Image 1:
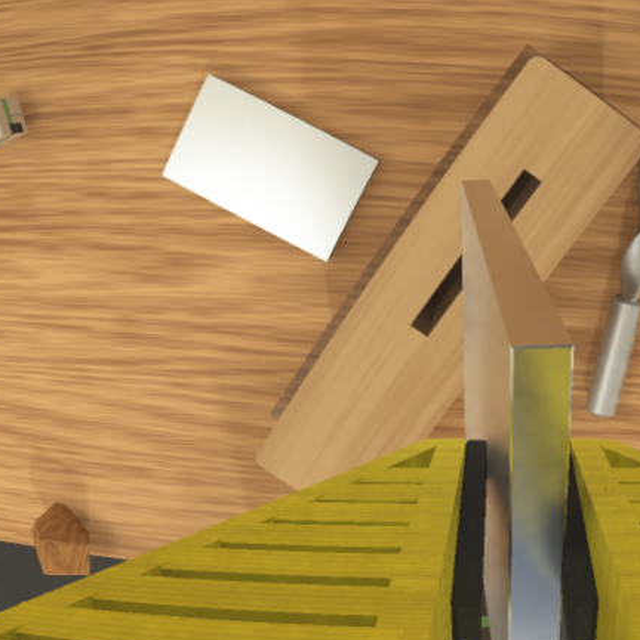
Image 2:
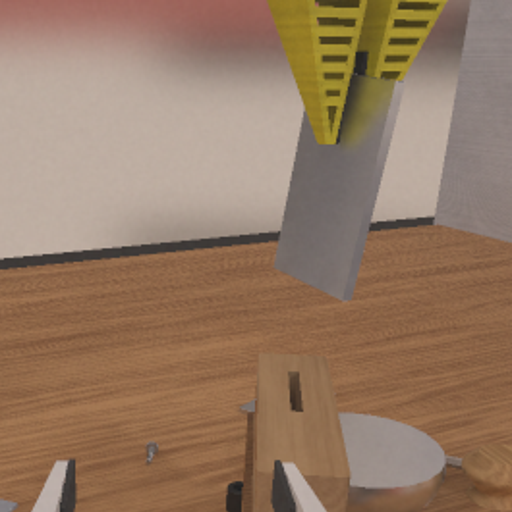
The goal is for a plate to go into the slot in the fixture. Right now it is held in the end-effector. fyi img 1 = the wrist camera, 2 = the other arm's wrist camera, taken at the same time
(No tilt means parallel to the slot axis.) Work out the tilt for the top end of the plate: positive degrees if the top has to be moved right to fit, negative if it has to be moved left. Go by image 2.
-7°
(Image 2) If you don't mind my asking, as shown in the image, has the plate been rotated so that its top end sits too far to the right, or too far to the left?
Its top end sits 7° too far to the right.
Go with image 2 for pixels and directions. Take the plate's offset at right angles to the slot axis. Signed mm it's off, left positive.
-2.0 mm
